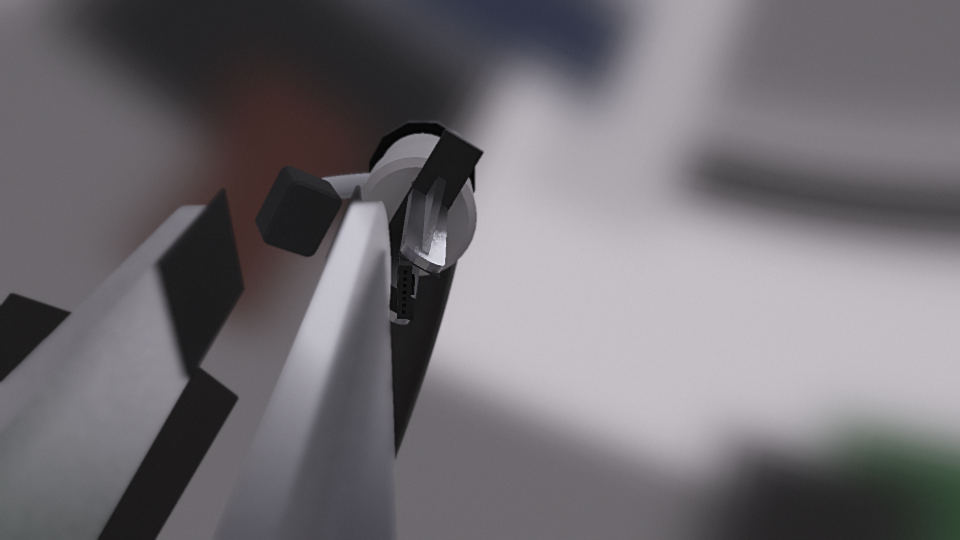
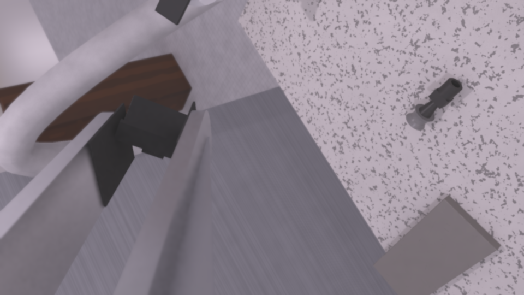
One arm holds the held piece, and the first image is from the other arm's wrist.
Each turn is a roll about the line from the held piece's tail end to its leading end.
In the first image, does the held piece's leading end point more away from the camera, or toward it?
Toward
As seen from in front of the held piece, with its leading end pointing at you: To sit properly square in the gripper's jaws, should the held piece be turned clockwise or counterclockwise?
Clockwise
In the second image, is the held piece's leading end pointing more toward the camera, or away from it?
Away
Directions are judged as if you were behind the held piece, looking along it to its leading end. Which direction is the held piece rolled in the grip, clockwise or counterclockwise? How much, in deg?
Clockwise, 28.0°
